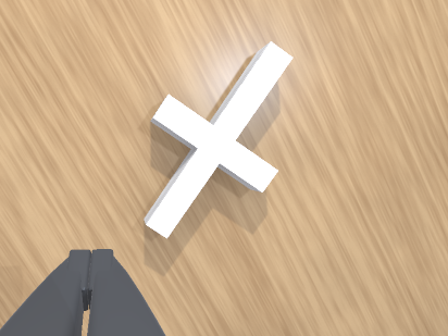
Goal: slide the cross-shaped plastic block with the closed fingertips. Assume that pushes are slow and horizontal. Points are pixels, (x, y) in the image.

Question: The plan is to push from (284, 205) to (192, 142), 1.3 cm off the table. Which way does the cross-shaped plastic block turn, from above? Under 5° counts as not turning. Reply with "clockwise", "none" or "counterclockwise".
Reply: clockwise
